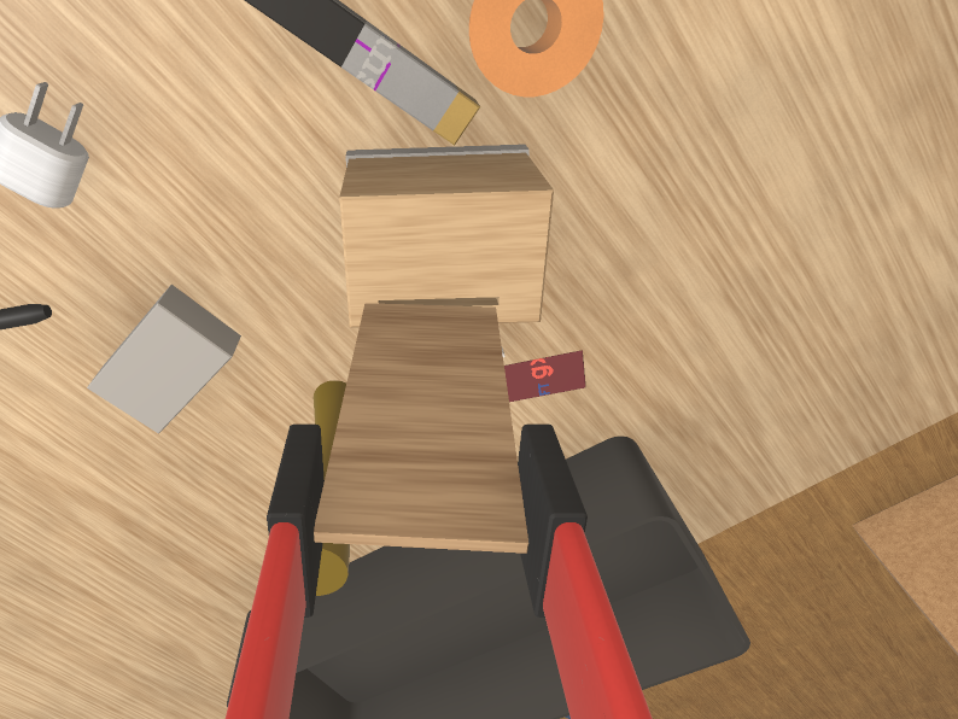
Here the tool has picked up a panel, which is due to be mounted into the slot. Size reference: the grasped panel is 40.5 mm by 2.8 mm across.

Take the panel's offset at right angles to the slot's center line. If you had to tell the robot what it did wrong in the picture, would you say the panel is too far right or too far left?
I'd say it's too far left.
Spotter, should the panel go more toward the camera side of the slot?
No
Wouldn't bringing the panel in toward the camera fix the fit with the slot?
No
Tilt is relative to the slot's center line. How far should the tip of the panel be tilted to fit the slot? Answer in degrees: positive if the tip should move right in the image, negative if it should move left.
-4°
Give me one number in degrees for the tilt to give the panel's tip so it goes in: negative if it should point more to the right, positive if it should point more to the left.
+4°
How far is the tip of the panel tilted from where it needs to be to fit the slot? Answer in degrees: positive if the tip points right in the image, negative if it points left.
+4°
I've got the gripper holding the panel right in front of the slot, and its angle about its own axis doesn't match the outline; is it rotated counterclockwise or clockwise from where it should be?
It's rotated 2° clockwise from where it should be.
